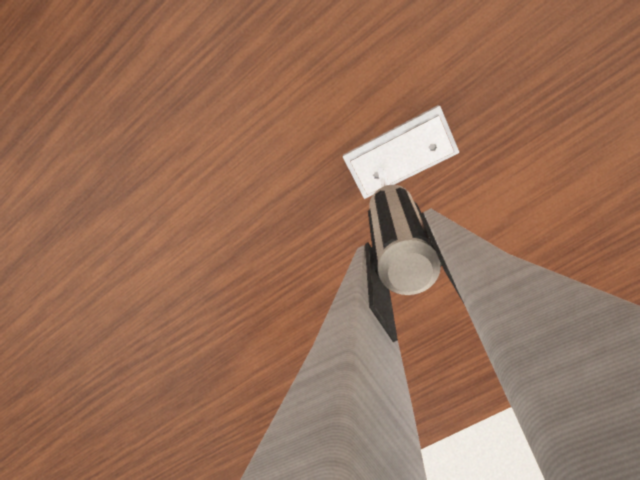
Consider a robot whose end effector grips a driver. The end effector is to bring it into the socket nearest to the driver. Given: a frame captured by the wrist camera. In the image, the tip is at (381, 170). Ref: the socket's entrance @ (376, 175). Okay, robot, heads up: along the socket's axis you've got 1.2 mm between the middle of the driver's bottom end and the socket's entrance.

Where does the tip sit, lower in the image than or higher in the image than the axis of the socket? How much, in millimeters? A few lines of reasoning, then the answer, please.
Tip at (381, 170), socket at (376, 175)
Gap along the axis ≈ 1.2 mm
Pushed straight in, it lands at (381, 170)
Its miss has a component of 5.2 px toward the top of the picture
Scale that way ≈ 1.61 px/mm
Offset = 5.2 / 1.61 = 3.2 mm
Final answer: Higher, 3.2 mm
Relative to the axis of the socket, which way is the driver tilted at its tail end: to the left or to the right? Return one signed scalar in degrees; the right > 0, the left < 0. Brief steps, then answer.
Tip at (381, 170)
50 mm back along its center line: (388, 195)
If it were straight, that would be at (387, 192)
The difference has a component of 1.2 px to the right
At about 2.02 px/mm, that's 1.2 / 2.02 = 0.6 mm
Its tail end leans asin(0.6 / 50) = 1° that way, so its tip points to the left
Final answer: 1
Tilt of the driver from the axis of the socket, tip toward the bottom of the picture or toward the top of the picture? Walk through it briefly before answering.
Tip at (381, 170)
50 mm back along its center line: (388, 195)
If it were straight, that would be at (387, 192)
The difference has a component of 3.2 px toward the bottom of the picture
At about 1.95 px/mm, that's 3.2 / 1.95 = 1.6 mm
Its tail end leans asin(1.6 / 50) = 2° that way, so its tip points toward the top of the picture
Final answer: Up
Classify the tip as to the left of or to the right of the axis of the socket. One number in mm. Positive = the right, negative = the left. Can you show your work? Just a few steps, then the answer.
Tip at (381, 170), socket at (376, 175)
Gap along the axis ≈ 1.2 mm
Pushed straight in, it lands at (381, 170)
Its miss has a component of 3.8 px to the right
Scale that way ≈ 1.64 px/mm
Offset = 3.8 / 1.64 = 2.3 mm
Final answer: 2.3
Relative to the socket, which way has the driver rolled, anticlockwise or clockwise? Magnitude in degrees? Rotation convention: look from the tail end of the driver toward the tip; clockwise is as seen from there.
Hard to tell from this view: somewhere between 11° clockwise and 25° anticlockwise. A closer look or another angle would help.
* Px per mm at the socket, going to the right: 1.6
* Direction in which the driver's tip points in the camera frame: [0.07, -0.40, 0.91]
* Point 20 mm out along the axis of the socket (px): (378, 183)
